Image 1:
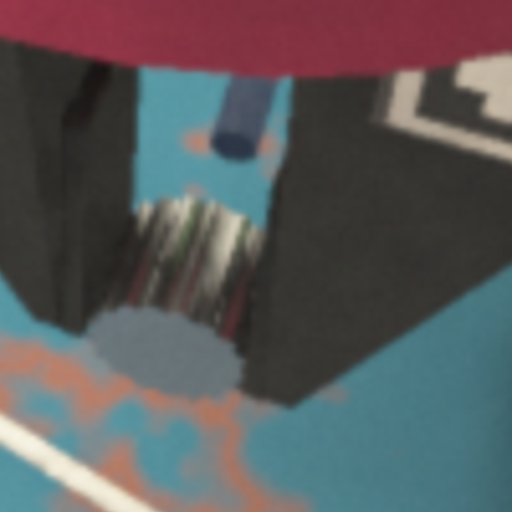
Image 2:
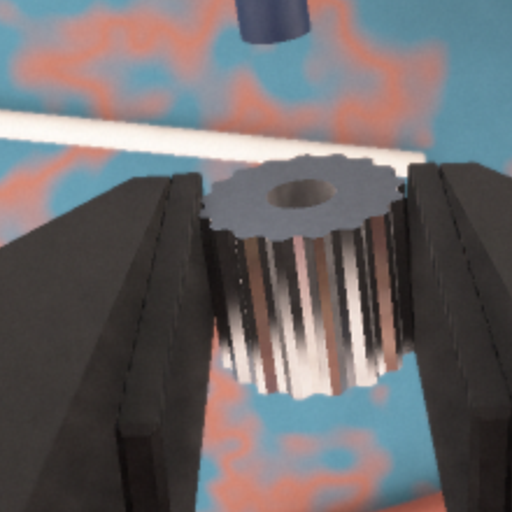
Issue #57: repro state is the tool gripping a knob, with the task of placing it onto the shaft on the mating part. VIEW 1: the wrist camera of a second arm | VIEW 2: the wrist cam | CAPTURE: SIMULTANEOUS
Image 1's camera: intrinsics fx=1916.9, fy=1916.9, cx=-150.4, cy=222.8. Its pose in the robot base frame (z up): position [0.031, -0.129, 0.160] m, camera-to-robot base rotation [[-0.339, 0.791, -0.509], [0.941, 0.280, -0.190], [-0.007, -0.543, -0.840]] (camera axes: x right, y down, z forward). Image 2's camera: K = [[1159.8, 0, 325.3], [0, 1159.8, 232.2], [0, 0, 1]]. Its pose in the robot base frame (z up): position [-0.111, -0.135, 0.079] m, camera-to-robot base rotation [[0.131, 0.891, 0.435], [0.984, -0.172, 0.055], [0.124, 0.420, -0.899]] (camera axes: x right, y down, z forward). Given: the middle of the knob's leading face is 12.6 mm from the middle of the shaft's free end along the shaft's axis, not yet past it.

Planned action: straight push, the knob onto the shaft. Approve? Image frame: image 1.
Yes. It's lined up and straight, so push it straight on.
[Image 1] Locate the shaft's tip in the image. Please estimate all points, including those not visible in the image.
(233, 147)
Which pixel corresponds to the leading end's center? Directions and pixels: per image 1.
(203, 246)
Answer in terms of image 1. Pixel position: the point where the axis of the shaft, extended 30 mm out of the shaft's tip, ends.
(158, 391)
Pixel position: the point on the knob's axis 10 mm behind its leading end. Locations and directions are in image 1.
(175, 327)
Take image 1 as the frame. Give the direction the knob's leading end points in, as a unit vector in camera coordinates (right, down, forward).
[0.37, -0.78, 0.50]
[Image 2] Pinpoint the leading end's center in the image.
(300, 193)
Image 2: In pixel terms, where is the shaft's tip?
(276, 33)
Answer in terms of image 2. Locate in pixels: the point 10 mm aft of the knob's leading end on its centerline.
(315, 308)
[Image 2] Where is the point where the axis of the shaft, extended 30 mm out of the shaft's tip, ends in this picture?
(330, 386)
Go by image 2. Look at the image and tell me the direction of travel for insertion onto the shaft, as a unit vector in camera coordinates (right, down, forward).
[-0.13, -0.89, -0.43]
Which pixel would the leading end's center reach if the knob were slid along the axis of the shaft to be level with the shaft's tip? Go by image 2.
(275, 32)
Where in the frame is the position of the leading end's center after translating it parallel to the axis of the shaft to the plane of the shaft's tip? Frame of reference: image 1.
(233, 148)
